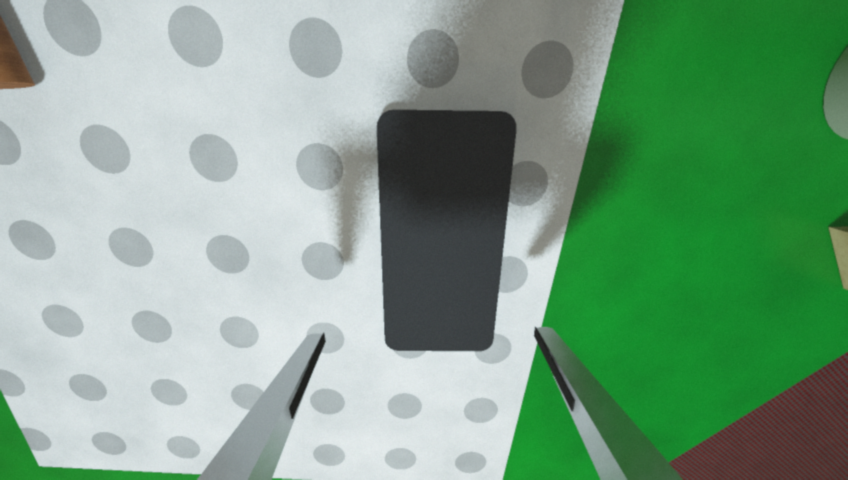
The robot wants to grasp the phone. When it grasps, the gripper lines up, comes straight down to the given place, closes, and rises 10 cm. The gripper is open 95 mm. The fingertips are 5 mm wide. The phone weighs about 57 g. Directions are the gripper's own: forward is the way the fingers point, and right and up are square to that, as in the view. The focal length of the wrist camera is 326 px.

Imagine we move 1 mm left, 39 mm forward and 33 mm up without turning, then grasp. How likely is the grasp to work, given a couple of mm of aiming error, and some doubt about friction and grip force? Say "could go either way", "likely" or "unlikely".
could go either way

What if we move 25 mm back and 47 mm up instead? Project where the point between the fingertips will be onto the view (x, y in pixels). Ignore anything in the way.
(427, 264)

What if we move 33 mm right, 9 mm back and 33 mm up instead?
(512, 277)

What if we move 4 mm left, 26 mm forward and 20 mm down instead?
(422, 335)

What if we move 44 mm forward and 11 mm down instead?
(428, 302)

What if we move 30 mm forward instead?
(428, 299)

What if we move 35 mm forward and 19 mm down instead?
(429, 323)

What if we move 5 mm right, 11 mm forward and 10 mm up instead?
(438, 300)
